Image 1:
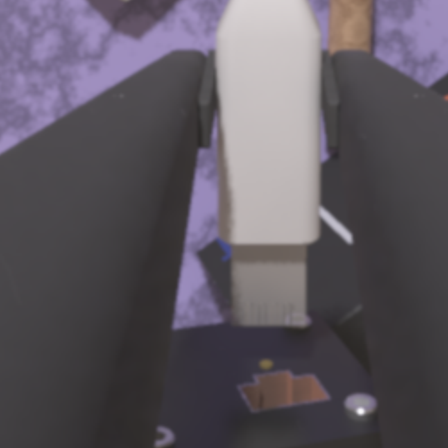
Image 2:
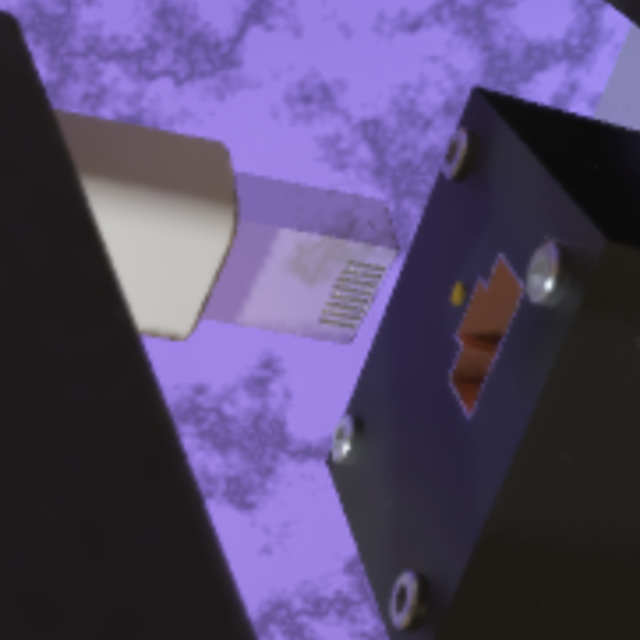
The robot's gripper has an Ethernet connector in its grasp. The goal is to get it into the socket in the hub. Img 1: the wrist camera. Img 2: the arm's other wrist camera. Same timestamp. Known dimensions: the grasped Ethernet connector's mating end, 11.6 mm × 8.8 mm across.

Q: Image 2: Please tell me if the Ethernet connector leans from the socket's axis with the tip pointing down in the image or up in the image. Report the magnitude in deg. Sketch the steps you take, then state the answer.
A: Tip at (369, 273)
20 mm back along its center line: (151, 232)
If it were straight, that would be at (152, 216)
The difference has a component of 15.8 px down in the image
At about 11.55 px/mm, that's 15.8 / 11.55 = 1.4 mm
Its back end leans asin(1.4 / 20) = 4° that way, so its tip points up in the image
So: Up, 4 deg
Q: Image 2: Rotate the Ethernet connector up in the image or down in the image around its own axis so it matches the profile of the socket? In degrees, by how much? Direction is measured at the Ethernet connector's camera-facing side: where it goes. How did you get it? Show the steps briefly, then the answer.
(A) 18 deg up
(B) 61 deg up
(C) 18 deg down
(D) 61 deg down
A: Across its tip, its midline runs from (345, 320) to (394, 225)
Matched to the socket, that would run from (350, 331) to (389, 214)
So it's rolled about 18° down in the image
So: A
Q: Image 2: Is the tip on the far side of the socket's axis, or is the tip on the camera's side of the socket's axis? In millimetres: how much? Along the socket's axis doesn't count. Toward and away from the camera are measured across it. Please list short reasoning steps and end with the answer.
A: Image 2: tip at (369, 273), socket at (485, 335)
Image 1: tip at (268, 315), socket at (283, 392)
Let g be the gap along the axis, d the offset away from image 2's camera, and s the offset downward in image 2
s ≈ -2.6 mm
In image 2 it looks 10.8 mm out along the axis: 0.93 g + 0.37 d = 10.8
In image 1 it looks -2.7 mm across the axis (right is positive): -0.64 d - 0.77 s = -2.7
Solving: g = 8.7 mm, d = 7.3 mm
So: Far side, 7.3 mm
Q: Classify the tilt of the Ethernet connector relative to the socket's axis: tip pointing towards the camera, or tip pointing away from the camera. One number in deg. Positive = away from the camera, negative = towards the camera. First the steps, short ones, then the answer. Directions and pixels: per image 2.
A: If it were straight, the Ethernet connector would be seen about 72° from end-on
It's seen about 69° from end-on
Its back end leans 72 - 69 = 3° towards the camera, so its tip points away from the camera
So: 3
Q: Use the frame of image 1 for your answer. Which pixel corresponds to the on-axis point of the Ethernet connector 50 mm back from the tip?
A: (268, 13)
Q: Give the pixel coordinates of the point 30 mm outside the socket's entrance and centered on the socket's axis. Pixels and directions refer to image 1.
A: (287, 203)
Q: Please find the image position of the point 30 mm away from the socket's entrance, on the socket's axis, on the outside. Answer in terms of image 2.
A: (146, 247)
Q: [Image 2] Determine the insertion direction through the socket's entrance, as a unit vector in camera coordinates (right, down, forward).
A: [0.96, 0.25, 0.12]
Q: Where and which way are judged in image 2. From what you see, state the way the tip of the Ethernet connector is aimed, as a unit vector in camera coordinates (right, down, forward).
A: [0.97, 0.19, 0.17]
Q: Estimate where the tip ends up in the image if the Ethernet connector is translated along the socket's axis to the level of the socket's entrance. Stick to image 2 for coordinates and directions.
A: (462, 298)
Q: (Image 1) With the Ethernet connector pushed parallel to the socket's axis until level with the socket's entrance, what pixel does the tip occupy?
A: (267, 368)
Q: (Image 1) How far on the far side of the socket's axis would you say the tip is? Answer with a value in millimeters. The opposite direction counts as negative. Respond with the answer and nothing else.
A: 7.3
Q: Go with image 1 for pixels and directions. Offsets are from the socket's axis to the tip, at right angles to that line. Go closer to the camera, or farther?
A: Closer.
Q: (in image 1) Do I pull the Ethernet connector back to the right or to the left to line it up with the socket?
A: right
